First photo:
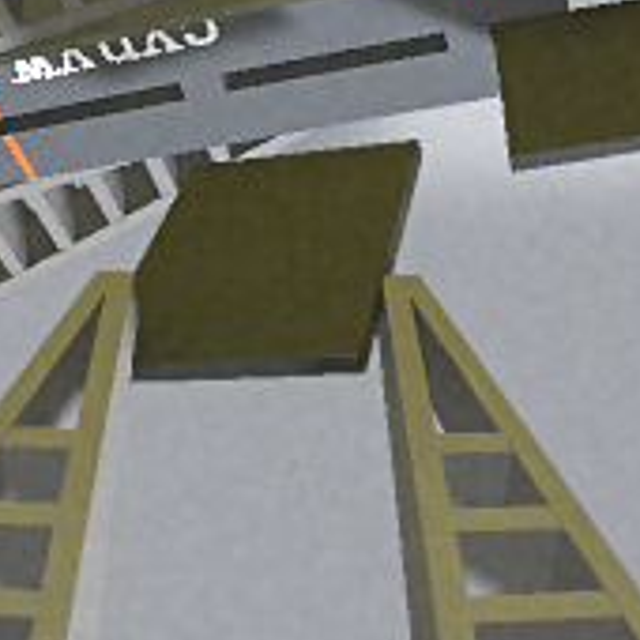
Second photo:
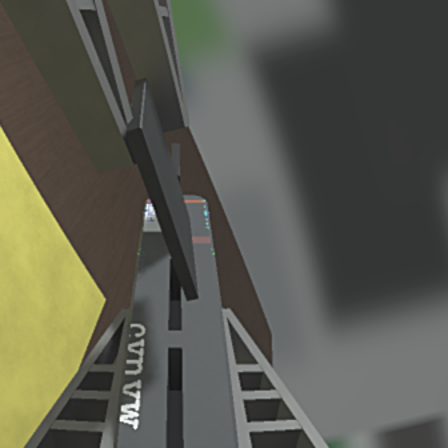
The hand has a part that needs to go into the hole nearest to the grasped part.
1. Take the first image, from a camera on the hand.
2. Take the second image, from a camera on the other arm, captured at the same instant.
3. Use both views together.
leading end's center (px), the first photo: (305,159)
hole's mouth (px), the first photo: (332,62)
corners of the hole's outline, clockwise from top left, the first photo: (218,74), (444,31), (449,50), (226,92)
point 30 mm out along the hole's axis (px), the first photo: (327,286)
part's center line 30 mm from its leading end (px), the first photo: (224,355)
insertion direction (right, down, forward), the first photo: [0.06, -0.73, 0.68]
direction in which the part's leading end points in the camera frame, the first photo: [0.25, -0.54, 0.80]
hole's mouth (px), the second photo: (175,290)
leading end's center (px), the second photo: (188,255)
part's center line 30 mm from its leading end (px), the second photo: (141,111)
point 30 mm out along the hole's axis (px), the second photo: (175,156)
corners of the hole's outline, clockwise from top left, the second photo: (169,258), (180,258), (182,330), (168,330)
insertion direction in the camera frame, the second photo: [0.00, 0.82, 0.57]
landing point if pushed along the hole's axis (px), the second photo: (187,300)
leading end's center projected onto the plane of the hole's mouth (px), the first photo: (308,86)

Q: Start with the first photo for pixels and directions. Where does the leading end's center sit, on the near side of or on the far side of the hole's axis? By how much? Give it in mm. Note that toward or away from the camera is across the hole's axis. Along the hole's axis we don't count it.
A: far side, 3.5 mm

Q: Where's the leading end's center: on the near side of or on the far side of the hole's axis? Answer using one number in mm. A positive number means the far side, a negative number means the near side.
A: 3.5

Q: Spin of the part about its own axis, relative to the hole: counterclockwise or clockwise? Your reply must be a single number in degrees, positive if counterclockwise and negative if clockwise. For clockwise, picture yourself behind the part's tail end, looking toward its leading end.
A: 1.3

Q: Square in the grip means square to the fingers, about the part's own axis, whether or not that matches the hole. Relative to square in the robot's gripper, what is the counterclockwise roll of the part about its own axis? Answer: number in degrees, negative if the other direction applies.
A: 17.0

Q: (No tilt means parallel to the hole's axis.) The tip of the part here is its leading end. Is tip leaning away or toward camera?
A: away

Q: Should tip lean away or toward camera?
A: toward

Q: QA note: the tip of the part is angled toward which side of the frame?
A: Right

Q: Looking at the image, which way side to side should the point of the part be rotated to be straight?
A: Left

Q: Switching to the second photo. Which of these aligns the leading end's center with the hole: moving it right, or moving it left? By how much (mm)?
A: left, 2.7 mm

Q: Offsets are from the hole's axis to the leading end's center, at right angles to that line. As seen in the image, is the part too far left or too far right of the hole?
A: Too far right
